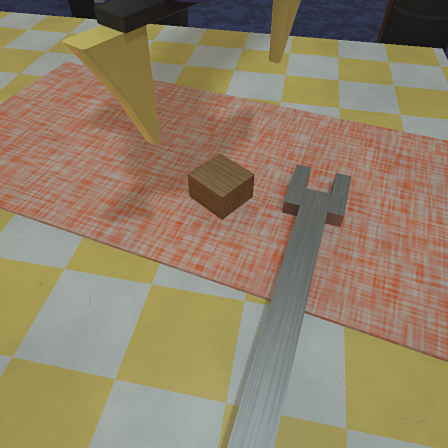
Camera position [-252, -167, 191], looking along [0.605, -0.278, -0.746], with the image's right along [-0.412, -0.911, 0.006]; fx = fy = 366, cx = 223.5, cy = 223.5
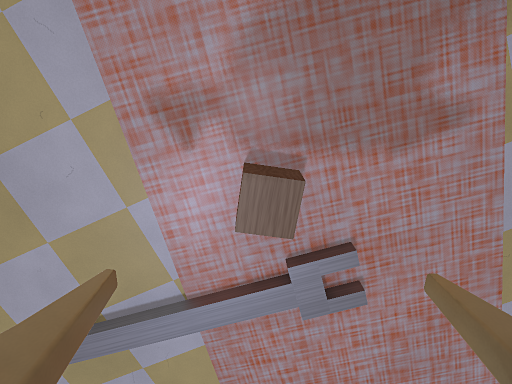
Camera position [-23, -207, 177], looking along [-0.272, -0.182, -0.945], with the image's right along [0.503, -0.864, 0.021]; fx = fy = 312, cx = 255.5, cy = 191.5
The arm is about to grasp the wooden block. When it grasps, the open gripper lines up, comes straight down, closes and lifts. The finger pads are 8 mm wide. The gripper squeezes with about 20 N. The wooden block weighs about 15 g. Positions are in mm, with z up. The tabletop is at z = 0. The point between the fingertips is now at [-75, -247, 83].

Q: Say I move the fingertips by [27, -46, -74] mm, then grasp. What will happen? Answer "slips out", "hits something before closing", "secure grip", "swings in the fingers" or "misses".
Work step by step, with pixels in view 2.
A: Open fingertips: [261, 200] and [447, 204]
Their height above the table: 9 mm
Way in: a finger hits the wooden block at [257, 204].
Answer: hits something before closing

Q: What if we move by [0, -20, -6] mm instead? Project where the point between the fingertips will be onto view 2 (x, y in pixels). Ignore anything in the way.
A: [316, 291]

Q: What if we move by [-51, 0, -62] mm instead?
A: [220, 281]
